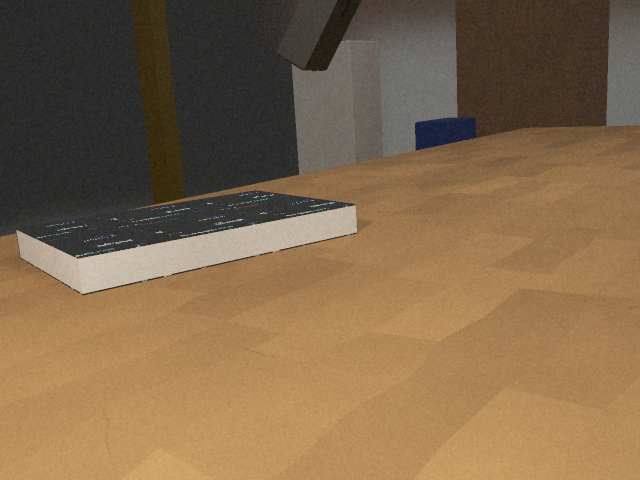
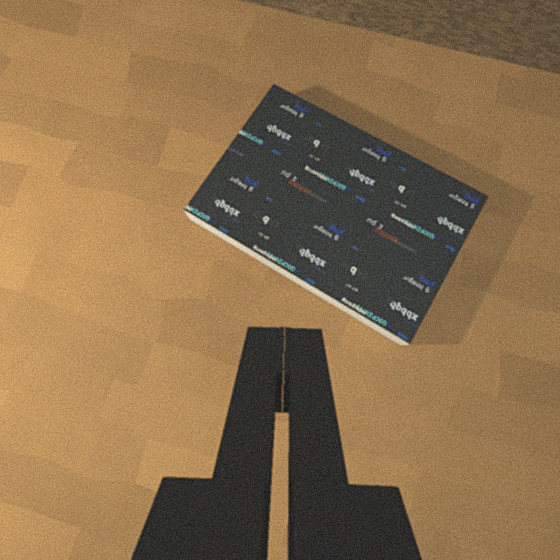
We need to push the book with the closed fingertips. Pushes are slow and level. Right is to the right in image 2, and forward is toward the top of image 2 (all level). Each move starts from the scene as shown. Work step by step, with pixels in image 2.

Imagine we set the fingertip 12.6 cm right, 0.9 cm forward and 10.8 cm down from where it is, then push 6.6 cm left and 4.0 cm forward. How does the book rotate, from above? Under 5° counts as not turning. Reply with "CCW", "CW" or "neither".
Center of mass: (334, 208)
Path: (450, 336) to (361, 284)
Looking along the push, its line passes 4.4 cm left of the center of mass.
Pushing on the left turns it clockwise.
Answer: CW

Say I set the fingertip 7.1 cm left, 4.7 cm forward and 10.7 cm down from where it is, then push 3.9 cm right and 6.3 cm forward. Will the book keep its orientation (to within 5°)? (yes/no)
Center of mass: (334, 208)
Path: (193, 286) to (244, 210)
Looking along the push, its line passes 6.2 cm left of the center of mass.
Pushing on the left turns it clockwise.
Answer: no
